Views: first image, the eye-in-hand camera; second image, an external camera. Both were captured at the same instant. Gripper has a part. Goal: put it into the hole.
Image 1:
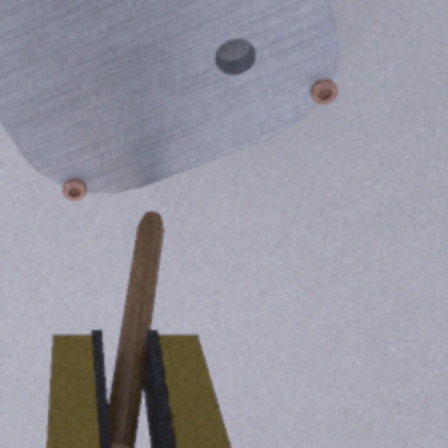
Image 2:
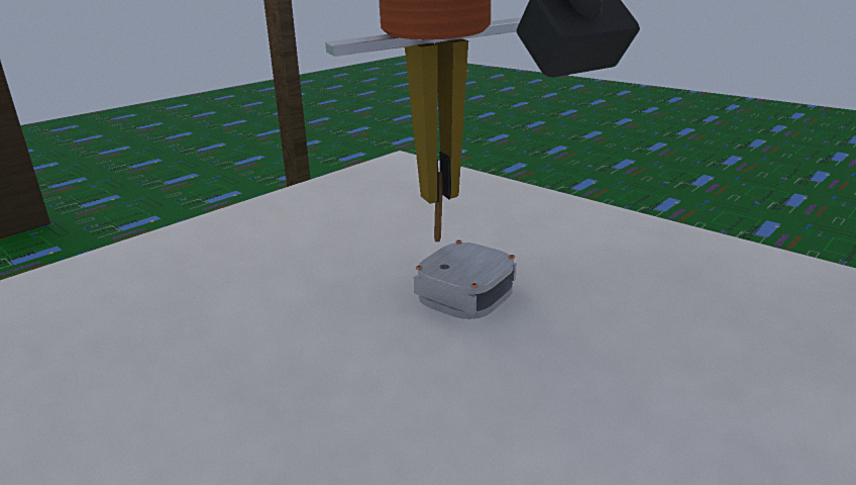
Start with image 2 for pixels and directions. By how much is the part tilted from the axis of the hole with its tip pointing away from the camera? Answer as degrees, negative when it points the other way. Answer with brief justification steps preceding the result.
Tip at [437, 241]
30 mm back along its center line: [438, 198]
If it were straight, that would be at [436, 200]
The difference has a component of 3.8 px further from the camera
At about 0.54 px/mm, that's 3.8 / 0.54 = 7.0 mm
Its back end leans asin(7.0 / 30) = 13° that way, so its tip points nearer to the camera
=> -13
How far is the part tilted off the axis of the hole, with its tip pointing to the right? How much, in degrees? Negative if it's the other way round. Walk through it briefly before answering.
Tip at [437, 241]
30 mm back along its center line: [438, 198]
If it were straight, that would be at [436, 200]
The difference has a component of 2.1 px to the right
At about 1.49 px/mm, that's 2.1 / 1.49 = 1.4 mm
Its back end leans asin(1.4 / 30) = 3° that way, so its tip points to the left
=> -3
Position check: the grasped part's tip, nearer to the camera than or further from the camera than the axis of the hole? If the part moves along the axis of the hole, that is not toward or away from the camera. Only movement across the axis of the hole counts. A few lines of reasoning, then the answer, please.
Image 2: tip at [437, 241], hole at [444, 266]
Image 1: tip at [152, 217], hole at [235, 57]
Let g be the gap along the axis, d the offset away from image 2's camera, and s the offset to the right in image 2
s ≈ -4.6 mm
In image 2 it looks 17.3 mm out along the axis: 0.89 g + 0.46 d = 17.3
In image 1 it looks -21.6 mm across the axis (right is positive): -0.74 d - 0.67 s = -21.6
Solving: g = 2.2 mm, d = 33.4 mm
=> further
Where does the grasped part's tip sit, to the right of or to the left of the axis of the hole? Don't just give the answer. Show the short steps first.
Tip at [437, 241], hole at [444, 266]
Gap along the axis ≈ 2.2 mm
Pushed straight in, it lands at [437, 244]
Its miss has a component of 6.9 px to the left
Scale that way ≈ 1.51 px/mm
Offset = 6.9 / 1.51 = 4.6 mm
=> left
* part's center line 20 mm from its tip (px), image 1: [139, 304]
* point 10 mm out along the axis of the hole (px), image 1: [243, 87]
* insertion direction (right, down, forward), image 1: [0.04, -0.60, 0.80]
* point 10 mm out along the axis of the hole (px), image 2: [444, 252]
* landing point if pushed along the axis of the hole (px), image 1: [151, 210]
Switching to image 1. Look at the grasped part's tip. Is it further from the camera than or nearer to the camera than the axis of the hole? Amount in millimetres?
28.2 mm further
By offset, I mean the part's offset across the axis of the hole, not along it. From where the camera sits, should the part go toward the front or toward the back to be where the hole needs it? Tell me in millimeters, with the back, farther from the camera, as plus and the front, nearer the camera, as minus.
-28.2 mm
